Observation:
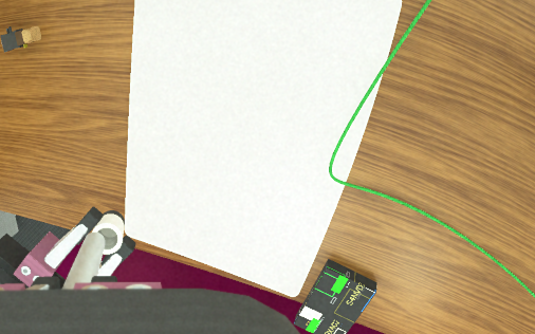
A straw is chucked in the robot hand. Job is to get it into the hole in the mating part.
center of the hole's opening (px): (106, 238)
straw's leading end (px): (94, 242)
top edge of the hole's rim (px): (106, 227)
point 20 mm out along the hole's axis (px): (103, 248)
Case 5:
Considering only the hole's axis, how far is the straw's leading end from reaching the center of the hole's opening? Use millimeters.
Unclear when looking along the axis: probably 4 to 23 mm. A side view would help.
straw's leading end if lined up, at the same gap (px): (104, 244)
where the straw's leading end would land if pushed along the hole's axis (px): (97, 237)
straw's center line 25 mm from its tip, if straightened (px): (88, 256)
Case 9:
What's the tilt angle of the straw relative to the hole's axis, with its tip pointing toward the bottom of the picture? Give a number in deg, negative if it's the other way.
-2
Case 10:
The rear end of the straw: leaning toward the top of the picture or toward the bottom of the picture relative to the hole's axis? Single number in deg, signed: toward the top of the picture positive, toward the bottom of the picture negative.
-2
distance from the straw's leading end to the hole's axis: 4.6 mm
